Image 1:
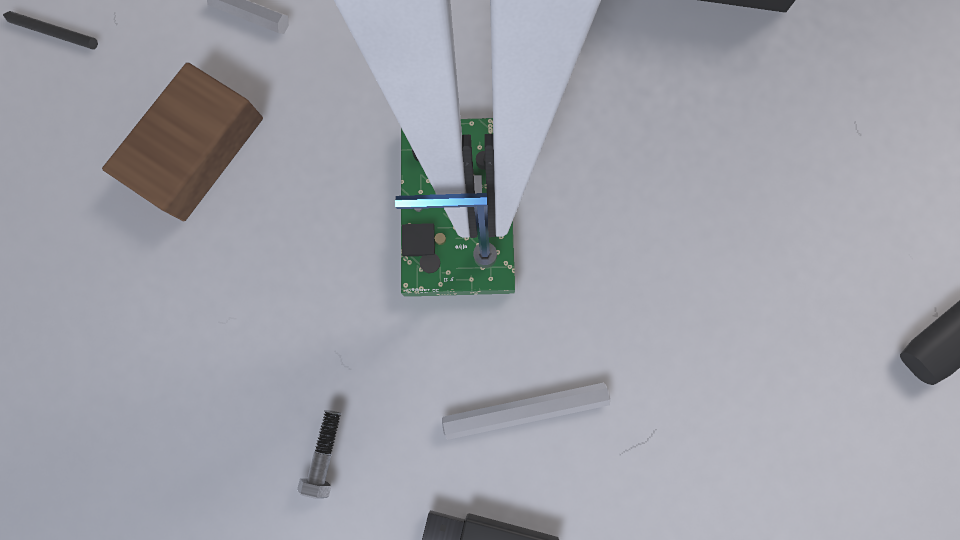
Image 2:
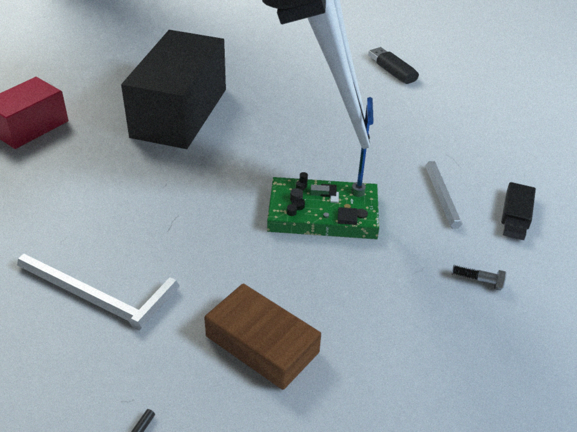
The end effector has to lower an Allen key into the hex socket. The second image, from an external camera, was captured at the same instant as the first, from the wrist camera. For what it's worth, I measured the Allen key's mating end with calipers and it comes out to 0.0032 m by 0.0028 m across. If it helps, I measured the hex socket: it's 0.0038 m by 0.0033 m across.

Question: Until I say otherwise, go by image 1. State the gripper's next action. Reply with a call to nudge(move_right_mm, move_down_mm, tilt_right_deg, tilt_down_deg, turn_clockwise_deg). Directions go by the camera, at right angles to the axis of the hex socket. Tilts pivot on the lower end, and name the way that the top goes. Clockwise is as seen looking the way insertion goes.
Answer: nudge(0.0, -0.1, 0, 0, 0)
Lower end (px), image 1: [484, 253]
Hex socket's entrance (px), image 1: [485, 253]
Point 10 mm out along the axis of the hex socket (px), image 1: [484, 246]
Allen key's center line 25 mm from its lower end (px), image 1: [483, 234]
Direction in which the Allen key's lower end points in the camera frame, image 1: [0.03, 0.19, 0.98]
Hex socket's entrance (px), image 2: [358, 186]
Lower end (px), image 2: [359, 184]
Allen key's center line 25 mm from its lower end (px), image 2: [363, 150]
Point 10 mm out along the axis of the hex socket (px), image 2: [360, 172]
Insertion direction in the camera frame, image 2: [-0.03, 0.74, 0.67]
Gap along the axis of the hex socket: 1 mm
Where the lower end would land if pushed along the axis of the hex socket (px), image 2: [359, 186]
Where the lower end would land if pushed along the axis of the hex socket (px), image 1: [485, 253]

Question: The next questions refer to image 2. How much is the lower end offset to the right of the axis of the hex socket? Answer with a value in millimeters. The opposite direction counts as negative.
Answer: 0
